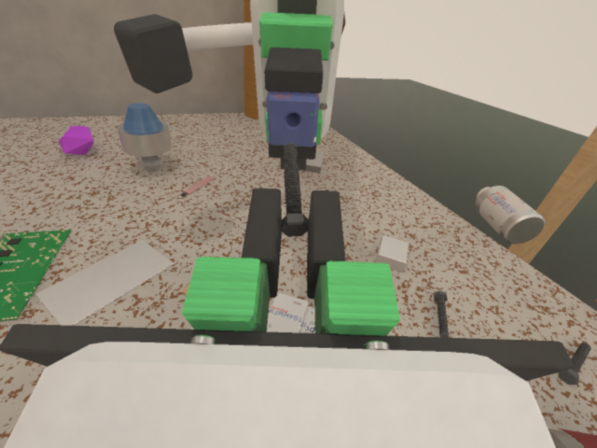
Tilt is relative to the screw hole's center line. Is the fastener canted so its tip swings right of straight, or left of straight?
Left
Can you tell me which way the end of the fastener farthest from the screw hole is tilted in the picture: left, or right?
Right
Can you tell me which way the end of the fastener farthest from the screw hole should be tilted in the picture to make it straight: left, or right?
Left
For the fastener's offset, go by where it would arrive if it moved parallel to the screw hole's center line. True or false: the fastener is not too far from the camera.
False
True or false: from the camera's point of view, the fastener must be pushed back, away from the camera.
False
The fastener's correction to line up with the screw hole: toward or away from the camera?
Toward
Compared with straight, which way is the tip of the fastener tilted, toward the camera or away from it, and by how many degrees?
Toward the camera, 9°
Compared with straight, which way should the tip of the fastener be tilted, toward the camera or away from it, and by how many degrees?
Away from the camera, 9°
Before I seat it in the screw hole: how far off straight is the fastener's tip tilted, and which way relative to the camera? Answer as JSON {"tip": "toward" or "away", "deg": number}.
{"tip": "toward", "deg": 9}
